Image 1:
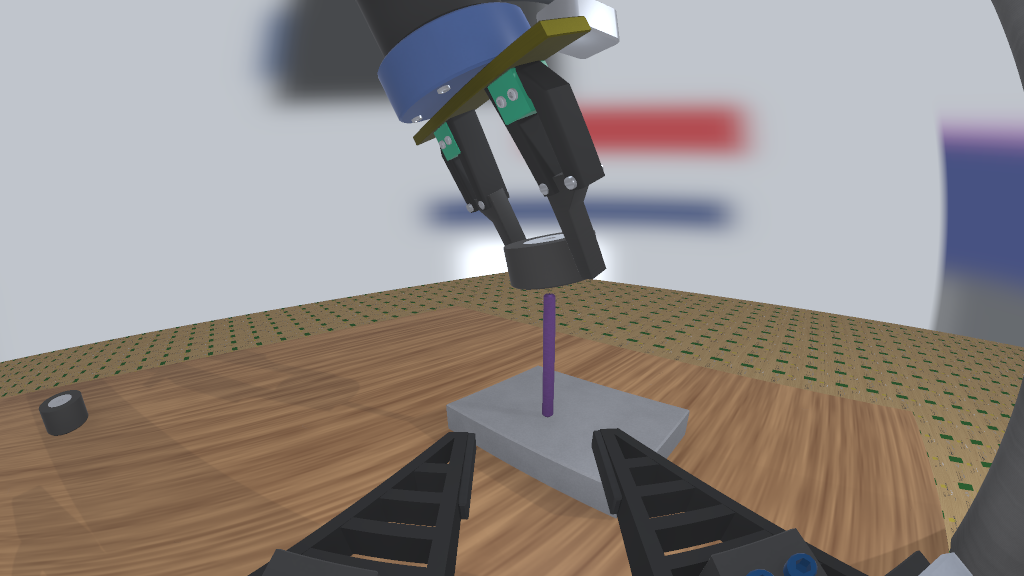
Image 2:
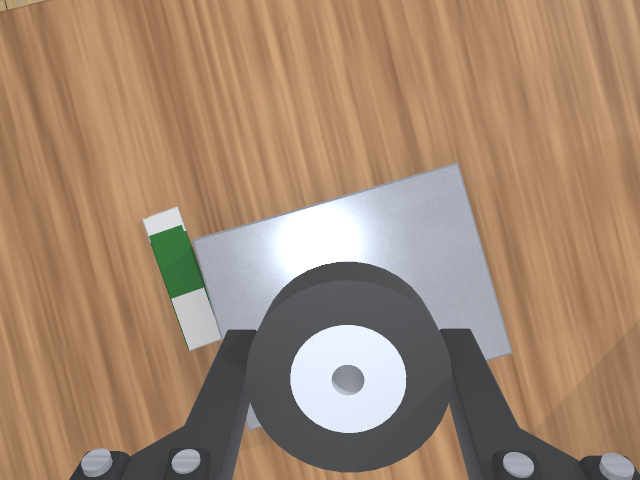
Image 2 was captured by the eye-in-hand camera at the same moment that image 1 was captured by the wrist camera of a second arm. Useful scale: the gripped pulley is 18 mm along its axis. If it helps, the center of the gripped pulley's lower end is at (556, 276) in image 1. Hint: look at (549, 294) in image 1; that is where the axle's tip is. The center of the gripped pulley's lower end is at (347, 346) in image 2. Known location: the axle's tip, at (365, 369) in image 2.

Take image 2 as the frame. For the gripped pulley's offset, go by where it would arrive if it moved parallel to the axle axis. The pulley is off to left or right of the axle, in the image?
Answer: Left
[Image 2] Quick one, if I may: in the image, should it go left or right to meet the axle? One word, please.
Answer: right
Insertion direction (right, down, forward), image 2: [-0.01, -0.02, 1.00]
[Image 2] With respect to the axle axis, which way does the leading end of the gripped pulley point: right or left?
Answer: Right
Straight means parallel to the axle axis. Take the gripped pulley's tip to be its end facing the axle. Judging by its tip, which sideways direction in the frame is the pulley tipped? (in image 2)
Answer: Right
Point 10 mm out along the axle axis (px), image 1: (549, 271)
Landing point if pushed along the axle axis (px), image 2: (345, 341)
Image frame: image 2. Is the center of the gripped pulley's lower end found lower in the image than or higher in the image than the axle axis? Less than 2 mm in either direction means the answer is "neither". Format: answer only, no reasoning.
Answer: Higher
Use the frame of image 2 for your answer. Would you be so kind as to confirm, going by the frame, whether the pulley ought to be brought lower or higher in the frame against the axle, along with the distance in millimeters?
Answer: Lower, 7.4 mm
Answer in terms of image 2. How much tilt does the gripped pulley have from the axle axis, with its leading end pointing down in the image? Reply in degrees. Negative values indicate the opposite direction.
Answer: -10
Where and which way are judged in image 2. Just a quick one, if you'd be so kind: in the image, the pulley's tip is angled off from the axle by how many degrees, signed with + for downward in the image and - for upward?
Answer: -10°
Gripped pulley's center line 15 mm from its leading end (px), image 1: (550, 245)
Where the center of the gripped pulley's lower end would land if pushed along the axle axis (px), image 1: (556, 290)
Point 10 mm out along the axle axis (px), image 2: (369, 380)
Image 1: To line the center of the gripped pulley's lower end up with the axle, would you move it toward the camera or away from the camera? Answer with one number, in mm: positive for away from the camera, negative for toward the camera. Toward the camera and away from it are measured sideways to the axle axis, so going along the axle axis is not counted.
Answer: -8.4
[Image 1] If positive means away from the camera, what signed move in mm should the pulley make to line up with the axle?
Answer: -8.4 mm
